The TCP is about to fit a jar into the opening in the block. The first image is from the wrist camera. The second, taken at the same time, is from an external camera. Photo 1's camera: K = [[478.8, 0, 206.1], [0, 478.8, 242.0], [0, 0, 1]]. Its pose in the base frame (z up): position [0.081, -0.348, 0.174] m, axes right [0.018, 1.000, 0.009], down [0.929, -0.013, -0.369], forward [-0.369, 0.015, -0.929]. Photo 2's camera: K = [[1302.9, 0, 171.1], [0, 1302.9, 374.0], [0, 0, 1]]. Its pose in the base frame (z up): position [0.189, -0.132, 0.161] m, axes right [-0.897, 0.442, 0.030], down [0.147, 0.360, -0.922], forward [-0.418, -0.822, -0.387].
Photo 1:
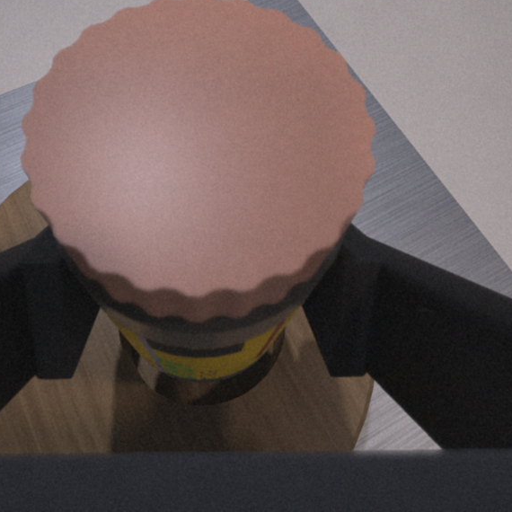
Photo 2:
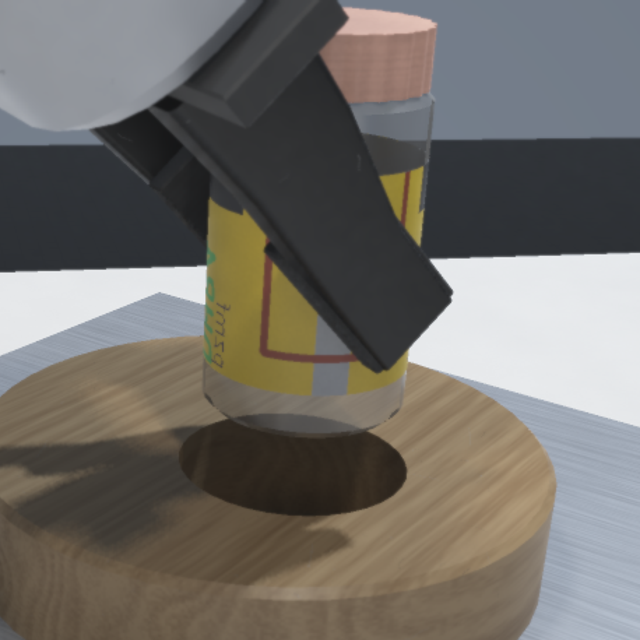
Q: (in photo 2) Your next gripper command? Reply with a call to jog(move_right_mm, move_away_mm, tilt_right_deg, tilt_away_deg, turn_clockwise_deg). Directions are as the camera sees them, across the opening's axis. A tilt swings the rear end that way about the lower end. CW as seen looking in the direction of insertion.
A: jog(-1.0, -0.7, 0, 0, 0)
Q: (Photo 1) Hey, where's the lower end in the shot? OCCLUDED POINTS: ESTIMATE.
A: (201, 300)
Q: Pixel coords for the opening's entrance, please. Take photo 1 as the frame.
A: (202, 317)
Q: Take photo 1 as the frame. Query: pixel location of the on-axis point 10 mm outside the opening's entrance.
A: (202, 309)
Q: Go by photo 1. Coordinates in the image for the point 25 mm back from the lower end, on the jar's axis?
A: (201, 271)
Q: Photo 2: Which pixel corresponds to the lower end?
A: (301, 399)
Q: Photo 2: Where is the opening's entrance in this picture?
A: (292, 460)
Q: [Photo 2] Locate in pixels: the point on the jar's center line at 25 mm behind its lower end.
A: (309, 288)
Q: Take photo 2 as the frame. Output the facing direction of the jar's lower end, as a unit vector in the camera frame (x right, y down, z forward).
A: [-0.03, 0.92, 0.38]
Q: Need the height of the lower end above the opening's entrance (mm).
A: 14.5 mm
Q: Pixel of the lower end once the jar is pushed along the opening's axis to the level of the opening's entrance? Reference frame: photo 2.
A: (296, 459)
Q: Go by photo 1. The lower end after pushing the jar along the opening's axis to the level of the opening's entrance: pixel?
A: (201, 313)
